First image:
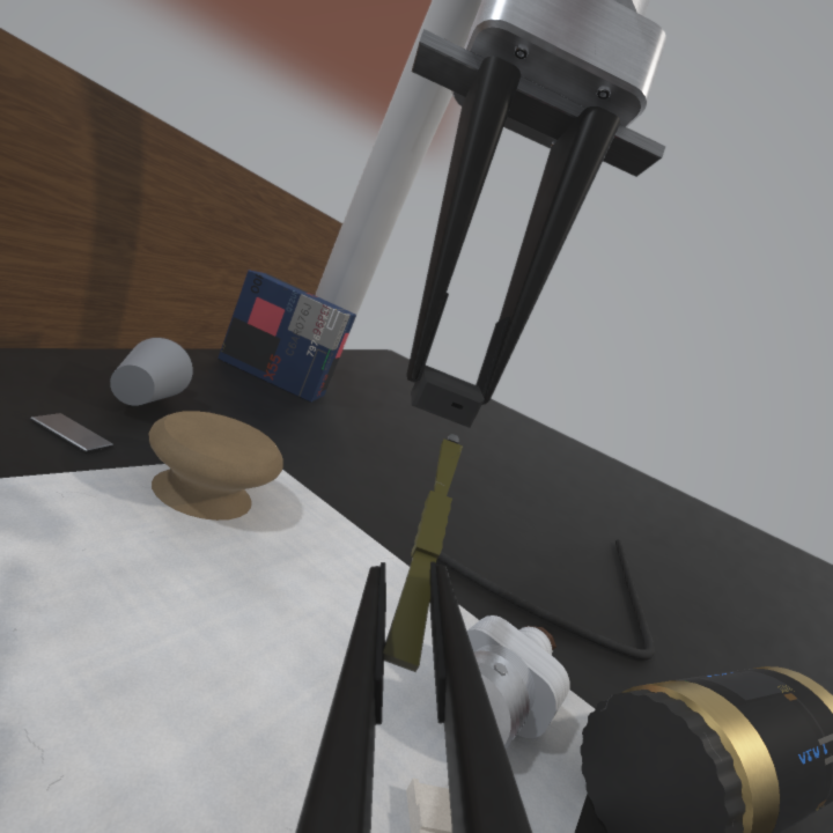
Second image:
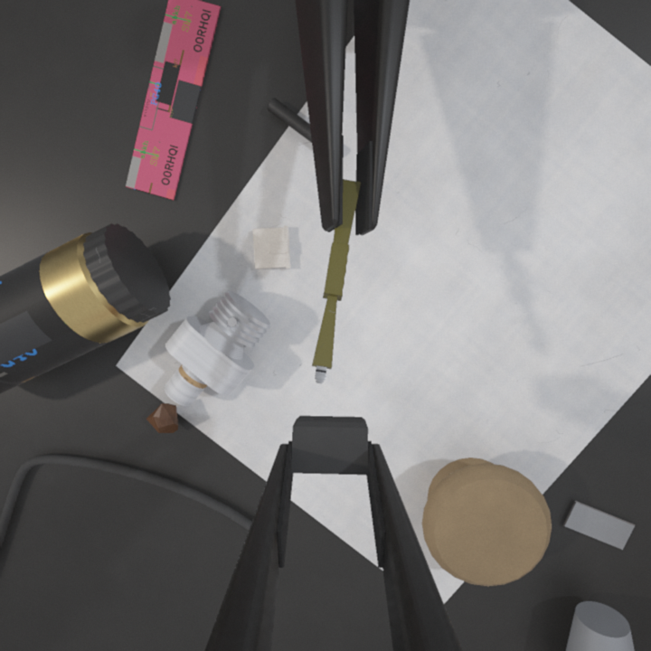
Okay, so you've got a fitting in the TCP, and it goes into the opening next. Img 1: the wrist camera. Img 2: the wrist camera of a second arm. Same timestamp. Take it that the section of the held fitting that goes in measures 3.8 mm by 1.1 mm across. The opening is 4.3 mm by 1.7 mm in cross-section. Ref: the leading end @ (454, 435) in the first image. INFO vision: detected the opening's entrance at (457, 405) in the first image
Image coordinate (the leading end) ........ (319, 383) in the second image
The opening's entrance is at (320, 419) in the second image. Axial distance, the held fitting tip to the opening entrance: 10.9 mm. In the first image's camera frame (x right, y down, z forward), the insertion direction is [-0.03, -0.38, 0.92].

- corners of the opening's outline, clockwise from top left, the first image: (452, 401), (463, 406), (461, 410), (451, 405)
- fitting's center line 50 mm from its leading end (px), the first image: (428, 544)
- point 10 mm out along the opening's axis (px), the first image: (460, 416)
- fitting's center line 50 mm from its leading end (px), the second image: (338, 256)
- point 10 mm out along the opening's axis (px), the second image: (320, 388)
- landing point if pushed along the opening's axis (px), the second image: (318, 414)
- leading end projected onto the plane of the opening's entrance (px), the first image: (451, 422)

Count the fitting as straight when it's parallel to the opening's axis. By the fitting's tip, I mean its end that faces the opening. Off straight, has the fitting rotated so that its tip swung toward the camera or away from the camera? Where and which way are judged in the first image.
Toward the camera

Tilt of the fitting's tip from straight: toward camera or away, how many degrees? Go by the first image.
Toward, 9°

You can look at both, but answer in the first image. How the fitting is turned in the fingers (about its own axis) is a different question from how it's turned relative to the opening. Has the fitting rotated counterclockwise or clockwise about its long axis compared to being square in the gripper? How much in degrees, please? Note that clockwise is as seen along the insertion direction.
Unclear from this view: somewhere between 38 degrees clockwise and 9 degrees clockwise. I'd look again from closer, or from another side.

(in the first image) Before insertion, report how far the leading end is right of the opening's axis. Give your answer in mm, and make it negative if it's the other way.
-4

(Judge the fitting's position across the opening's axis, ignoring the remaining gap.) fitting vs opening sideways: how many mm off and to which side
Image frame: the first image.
4 mm, left

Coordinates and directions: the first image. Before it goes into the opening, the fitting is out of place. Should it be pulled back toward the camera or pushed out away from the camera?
Pulled back

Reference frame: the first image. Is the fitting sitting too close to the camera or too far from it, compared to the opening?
Too far

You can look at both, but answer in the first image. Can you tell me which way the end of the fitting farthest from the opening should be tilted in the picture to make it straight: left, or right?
Right

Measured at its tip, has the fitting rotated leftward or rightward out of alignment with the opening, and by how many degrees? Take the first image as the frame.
Rightward, 16°

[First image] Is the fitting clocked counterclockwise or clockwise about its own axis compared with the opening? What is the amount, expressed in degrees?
Unclear from this view: somewhere between 0 degrees and 29 degrees counterclockwise. I'd look again from closer, or from another side.
